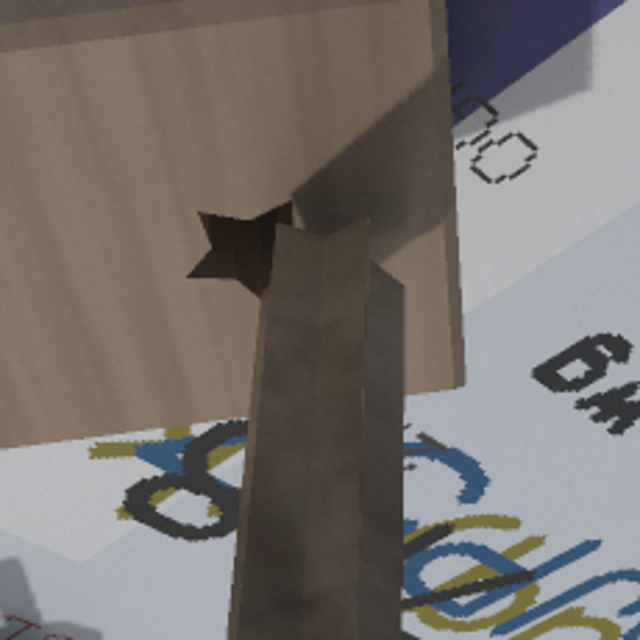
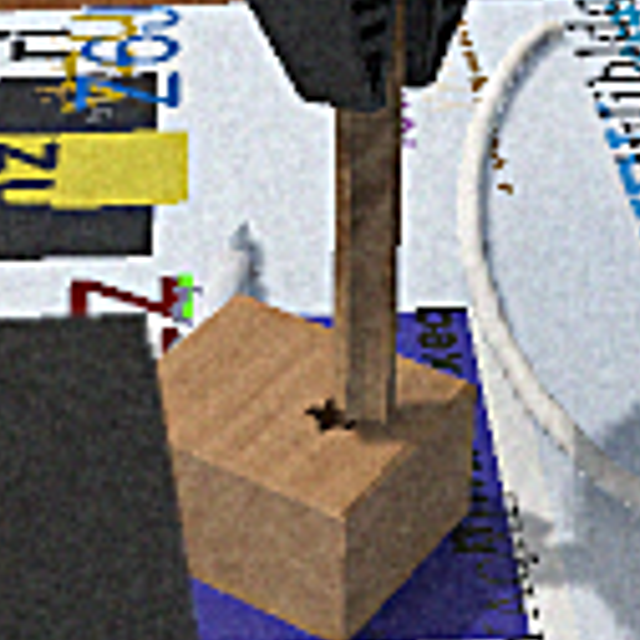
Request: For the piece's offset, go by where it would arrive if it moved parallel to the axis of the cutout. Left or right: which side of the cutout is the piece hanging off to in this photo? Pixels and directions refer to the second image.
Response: right

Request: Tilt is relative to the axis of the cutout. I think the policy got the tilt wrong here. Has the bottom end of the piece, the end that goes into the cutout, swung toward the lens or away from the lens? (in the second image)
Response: toward

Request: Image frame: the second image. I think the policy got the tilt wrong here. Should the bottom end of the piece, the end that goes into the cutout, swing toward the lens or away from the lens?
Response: away

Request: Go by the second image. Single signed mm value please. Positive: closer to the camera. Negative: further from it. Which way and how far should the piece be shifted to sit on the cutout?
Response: -2.3
